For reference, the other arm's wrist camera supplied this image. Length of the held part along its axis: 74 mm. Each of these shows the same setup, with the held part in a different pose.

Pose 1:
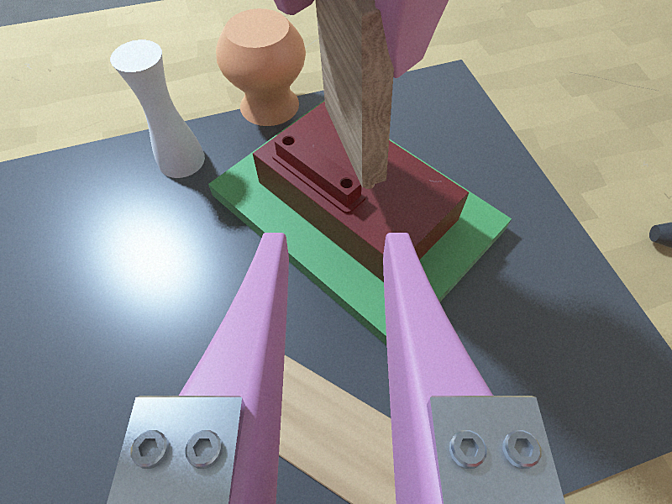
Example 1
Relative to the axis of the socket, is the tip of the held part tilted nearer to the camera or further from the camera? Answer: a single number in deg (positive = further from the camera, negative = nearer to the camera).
1
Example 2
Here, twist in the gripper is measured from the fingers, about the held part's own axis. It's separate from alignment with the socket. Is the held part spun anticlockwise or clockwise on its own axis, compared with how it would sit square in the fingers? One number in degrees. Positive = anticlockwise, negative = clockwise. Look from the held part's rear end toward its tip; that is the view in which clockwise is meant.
-29
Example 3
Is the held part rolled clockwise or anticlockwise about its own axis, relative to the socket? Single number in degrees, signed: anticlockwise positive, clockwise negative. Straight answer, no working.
-29
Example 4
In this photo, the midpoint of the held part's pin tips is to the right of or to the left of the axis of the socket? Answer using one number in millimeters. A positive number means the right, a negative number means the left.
15.2

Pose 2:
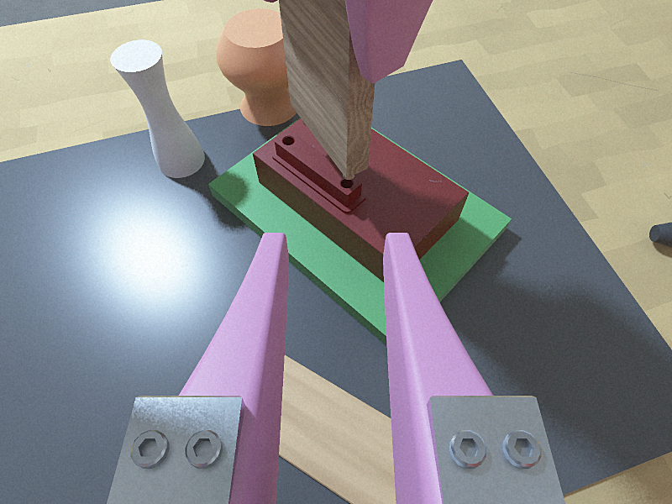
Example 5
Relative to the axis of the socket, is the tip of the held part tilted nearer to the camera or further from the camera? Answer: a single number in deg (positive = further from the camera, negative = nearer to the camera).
0
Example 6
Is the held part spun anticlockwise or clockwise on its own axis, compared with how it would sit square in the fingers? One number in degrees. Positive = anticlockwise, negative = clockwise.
-10
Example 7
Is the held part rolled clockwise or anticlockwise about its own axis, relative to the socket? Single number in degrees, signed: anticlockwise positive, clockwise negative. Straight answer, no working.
-17
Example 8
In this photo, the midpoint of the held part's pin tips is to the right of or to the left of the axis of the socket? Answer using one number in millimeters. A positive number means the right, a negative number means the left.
4.6

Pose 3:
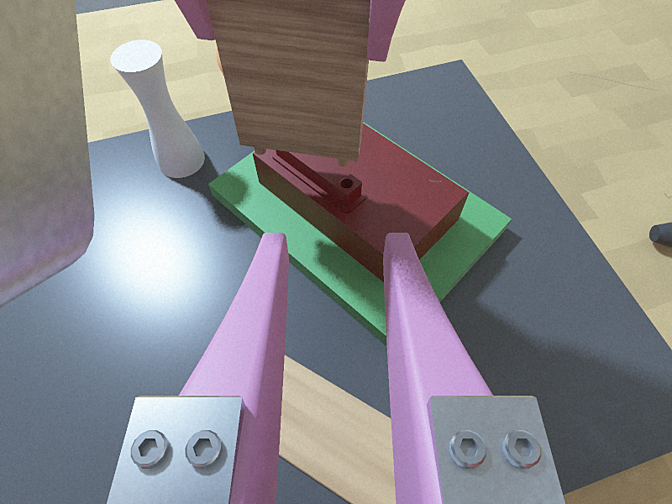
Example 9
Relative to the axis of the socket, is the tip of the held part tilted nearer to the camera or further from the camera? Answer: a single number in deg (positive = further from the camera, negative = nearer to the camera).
1
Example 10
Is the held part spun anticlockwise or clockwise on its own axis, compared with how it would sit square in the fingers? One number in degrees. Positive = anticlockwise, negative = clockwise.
0
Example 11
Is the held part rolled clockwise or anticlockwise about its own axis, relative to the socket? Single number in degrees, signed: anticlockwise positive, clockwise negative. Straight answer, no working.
34
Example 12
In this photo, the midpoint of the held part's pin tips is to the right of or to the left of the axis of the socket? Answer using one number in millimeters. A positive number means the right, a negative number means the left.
-5.9

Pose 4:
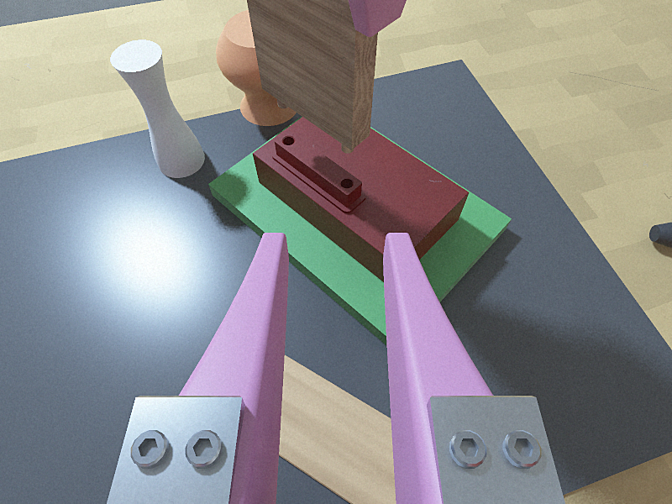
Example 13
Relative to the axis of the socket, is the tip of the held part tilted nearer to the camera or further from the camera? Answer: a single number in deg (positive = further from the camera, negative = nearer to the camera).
0
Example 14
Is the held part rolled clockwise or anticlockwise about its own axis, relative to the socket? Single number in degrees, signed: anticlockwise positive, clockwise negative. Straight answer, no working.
0
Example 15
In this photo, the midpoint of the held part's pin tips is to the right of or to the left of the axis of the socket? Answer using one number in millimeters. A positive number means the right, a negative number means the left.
0.0

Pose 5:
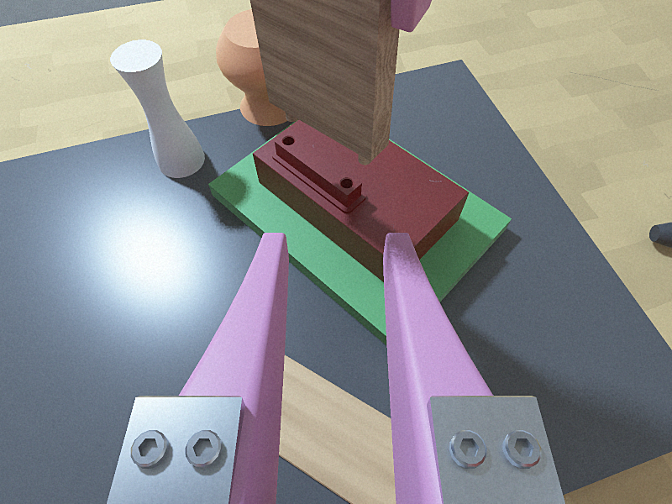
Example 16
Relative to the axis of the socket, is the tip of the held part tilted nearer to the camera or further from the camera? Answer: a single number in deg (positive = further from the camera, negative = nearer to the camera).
-1
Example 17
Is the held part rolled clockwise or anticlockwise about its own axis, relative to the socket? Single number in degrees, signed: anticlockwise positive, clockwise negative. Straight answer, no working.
4
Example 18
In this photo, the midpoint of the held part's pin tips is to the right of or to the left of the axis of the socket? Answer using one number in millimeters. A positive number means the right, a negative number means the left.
4.4

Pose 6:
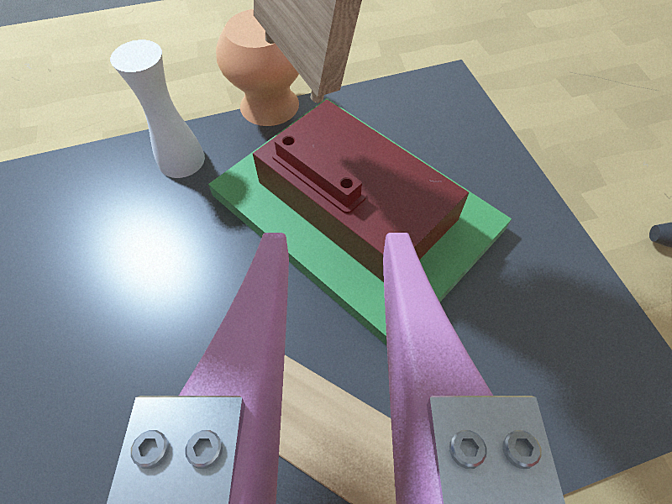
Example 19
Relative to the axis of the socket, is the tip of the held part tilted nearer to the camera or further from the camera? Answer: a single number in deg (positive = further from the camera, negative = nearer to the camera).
2
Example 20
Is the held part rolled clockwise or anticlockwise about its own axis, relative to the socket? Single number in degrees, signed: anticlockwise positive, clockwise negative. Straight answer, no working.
-13
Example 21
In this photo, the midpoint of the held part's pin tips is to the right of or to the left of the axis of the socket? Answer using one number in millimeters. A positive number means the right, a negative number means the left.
-6.3

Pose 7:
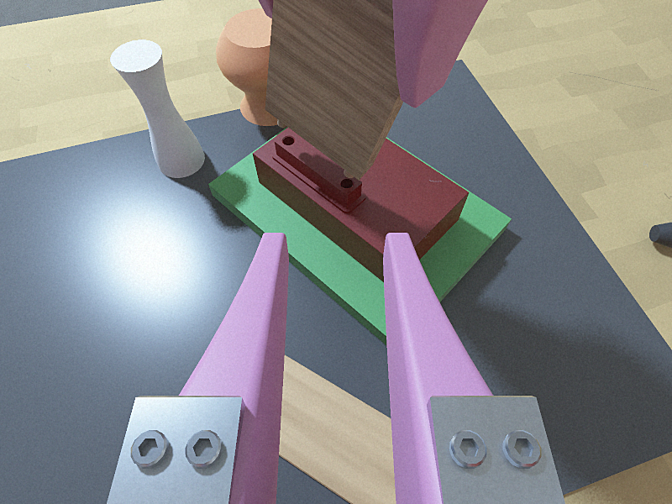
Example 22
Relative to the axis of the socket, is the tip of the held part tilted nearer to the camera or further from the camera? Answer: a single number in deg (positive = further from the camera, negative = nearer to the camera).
9
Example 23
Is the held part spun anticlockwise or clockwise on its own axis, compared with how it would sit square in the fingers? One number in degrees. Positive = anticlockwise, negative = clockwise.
9
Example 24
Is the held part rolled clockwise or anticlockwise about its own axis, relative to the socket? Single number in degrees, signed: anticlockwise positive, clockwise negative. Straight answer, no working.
8
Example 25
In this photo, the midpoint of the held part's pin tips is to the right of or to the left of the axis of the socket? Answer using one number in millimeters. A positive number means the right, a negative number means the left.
-0.1

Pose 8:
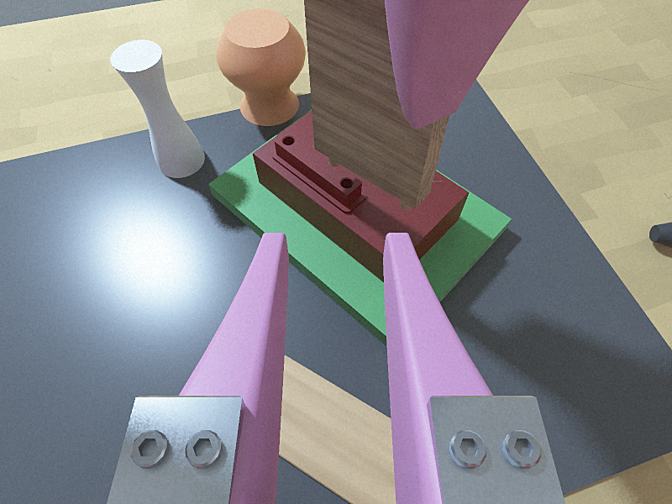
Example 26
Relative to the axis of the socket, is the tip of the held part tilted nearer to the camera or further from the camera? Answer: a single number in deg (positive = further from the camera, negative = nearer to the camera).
-2
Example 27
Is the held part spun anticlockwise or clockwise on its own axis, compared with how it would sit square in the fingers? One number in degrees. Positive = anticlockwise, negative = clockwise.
22
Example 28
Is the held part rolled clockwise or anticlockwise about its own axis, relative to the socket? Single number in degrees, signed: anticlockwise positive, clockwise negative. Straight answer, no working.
4
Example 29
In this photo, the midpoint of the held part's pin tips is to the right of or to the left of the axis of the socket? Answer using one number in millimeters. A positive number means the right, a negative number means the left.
20.5
